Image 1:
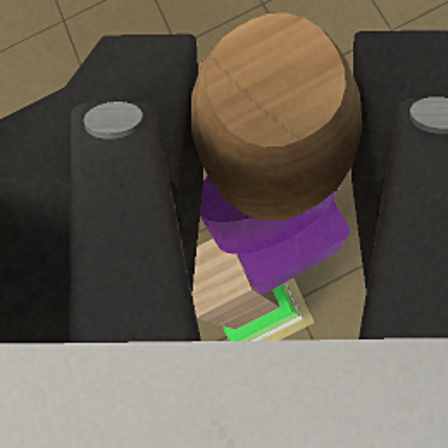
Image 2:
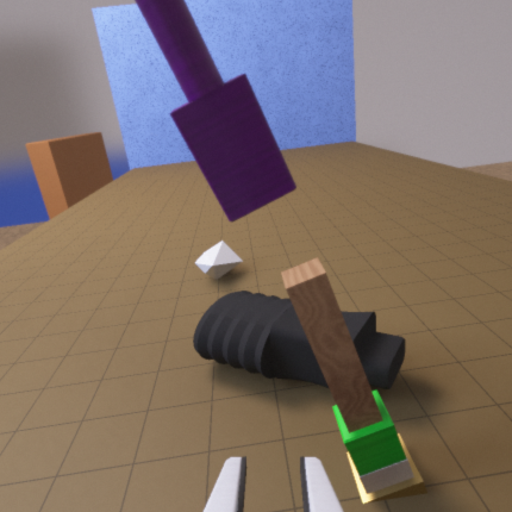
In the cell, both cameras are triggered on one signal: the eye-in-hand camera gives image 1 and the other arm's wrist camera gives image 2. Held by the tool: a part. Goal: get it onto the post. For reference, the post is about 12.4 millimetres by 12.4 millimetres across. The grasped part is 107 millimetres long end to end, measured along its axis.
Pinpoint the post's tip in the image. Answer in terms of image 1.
[211, 274]

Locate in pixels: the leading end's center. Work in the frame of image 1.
[278, 229]

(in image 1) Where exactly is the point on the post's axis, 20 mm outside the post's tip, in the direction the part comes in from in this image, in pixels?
[194, 264]

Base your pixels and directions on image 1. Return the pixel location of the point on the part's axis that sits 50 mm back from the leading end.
[277, 187]

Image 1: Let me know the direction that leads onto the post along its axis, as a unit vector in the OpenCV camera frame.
[0.11, 0.36, 0.93]

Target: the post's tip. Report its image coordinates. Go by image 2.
[302, 272]

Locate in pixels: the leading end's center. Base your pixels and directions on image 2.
[258, 197]

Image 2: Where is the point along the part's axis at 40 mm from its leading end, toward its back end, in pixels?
[166, 14]

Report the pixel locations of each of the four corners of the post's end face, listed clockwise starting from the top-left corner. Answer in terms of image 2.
[281, 272], [317, 257], [325, 272], [285, 288]

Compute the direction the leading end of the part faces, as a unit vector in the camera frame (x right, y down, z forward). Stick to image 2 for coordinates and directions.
[0.42, 0.80, 0.43]

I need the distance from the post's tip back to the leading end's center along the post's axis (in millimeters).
29.6 mm

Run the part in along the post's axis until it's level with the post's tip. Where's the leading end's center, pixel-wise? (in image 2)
[302, 300]

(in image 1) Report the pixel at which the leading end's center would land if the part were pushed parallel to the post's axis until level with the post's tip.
[292, 248]

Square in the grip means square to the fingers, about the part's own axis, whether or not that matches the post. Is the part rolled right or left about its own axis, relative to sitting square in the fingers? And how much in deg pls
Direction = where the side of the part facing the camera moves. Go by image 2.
Right, 28°

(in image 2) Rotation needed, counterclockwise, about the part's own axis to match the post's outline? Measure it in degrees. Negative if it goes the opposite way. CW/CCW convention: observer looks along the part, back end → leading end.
-4

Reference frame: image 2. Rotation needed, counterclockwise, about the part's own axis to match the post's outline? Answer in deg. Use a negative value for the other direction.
-4

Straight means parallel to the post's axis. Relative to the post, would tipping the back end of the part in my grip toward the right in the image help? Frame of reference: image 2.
Yes

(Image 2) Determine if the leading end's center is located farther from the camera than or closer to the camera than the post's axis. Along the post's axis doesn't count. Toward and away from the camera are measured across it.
Closer

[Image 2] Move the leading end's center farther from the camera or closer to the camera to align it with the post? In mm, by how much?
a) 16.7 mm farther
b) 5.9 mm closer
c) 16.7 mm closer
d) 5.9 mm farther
a

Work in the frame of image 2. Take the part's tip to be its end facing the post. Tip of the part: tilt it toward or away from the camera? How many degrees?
Toward, 4°

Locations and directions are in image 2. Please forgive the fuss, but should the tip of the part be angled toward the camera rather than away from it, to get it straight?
Yes

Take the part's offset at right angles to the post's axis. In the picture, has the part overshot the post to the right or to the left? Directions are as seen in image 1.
It has overshot to the right.

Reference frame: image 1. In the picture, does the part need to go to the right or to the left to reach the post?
It needs to go to the left.
